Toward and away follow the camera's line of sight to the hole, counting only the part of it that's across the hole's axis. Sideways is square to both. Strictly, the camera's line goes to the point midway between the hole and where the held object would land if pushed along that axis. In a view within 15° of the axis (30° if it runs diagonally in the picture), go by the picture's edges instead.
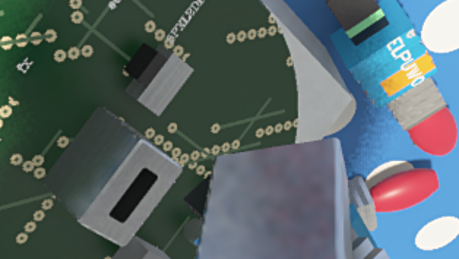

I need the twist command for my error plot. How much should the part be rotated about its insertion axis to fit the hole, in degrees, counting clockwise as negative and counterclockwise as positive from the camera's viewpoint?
14°

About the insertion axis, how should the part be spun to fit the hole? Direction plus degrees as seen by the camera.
CCW 14°

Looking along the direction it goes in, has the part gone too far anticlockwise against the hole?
No

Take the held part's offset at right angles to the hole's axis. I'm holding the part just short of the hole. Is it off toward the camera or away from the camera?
It's off away from the camera.

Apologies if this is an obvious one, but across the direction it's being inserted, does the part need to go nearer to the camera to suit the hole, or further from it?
nearer

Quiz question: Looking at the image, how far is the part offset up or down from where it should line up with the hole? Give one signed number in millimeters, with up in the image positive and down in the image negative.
+8.7 mm
